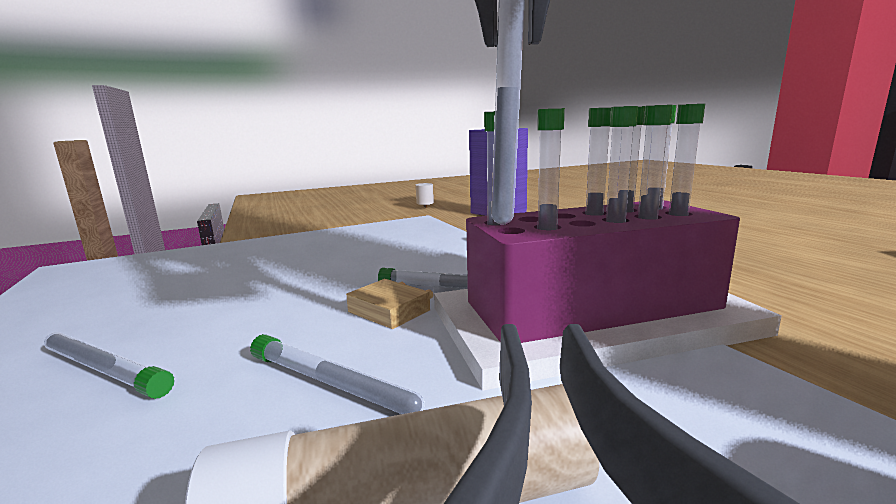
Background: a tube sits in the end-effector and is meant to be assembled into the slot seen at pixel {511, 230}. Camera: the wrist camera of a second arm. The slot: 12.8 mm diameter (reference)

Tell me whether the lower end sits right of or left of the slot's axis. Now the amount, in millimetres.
left, 4 mm
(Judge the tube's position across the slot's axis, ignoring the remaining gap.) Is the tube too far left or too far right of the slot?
left
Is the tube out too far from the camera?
No
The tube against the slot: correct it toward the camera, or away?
away
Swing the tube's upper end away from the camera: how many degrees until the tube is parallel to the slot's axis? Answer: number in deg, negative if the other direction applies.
0
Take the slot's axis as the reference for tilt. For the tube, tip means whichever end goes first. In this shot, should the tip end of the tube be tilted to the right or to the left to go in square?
It should be tilted to the right.
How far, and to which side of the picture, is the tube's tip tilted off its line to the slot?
2° to the left
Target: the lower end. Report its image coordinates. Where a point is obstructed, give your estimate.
[502, 224]
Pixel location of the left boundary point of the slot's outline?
[497, 230]
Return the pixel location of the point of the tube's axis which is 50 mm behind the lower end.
[507, 96]
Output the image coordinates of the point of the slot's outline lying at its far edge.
[511, 227]
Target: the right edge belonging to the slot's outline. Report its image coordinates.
[525, 230]
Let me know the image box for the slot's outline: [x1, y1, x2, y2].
[497, 227, 525, 234]
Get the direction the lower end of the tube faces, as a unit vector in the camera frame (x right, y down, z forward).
[-0.01, 0.96, 0.29]
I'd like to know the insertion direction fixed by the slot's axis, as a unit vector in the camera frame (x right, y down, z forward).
[0.04, 0.96, 0.29]
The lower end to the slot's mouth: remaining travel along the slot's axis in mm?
8 mm
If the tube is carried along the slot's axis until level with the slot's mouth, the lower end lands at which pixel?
[502, 242]
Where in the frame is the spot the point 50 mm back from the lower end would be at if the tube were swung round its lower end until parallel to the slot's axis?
[502, 96]
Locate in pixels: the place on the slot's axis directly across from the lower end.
[511, 213]
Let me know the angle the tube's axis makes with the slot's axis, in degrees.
2°
